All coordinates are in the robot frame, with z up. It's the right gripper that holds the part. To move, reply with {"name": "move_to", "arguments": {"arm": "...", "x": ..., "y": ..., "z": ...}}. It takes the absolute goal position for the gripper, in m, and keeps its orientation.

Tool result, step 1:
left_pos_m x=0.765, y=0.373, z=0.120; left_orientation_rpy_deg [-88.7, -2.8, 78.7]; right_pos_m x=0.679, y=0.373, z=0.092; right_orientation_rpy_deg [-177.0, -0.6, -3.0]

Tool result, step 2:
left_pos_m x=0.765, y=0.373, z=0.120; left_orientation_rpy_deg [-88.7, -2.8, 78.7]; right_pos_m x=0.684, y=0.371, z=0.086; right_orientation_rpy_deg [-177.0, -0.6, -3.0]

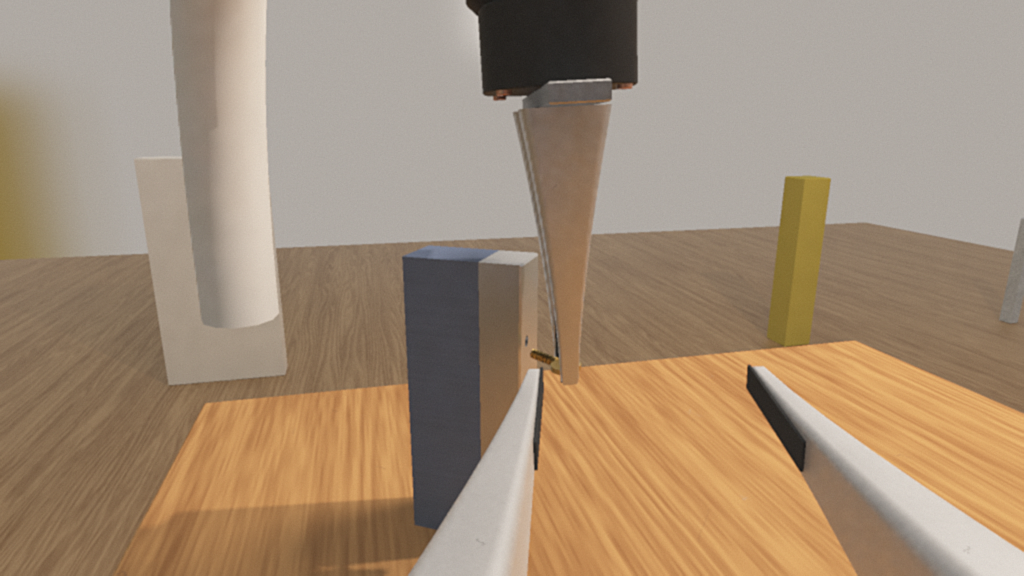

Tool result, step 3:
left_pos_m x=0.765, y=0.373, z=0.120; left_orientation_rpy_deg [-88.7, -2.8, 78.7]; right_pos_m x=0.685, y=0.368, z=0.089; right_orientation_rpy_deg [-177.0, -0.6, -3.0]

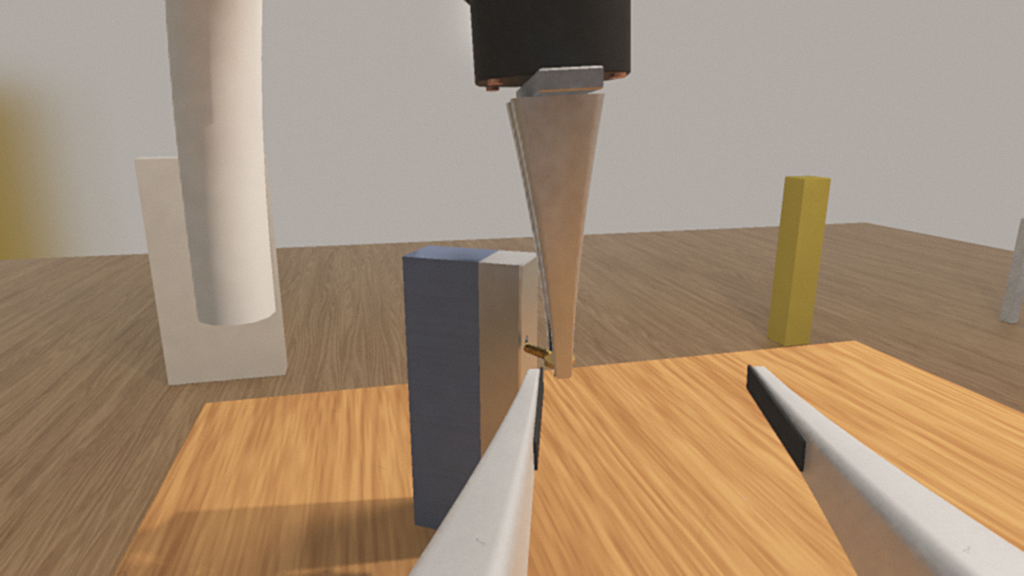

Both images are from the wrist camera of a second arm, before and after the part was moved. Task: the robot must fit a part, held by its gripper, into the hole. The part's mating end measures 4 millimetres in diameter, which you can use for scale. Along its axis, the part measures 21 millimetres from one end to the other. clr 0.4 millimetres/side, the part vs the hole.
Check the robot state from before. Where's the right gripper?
x=0.685, y=0.368, z=0.089

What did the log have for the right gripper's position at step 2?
x=0.684, y=0.371, z=0.086
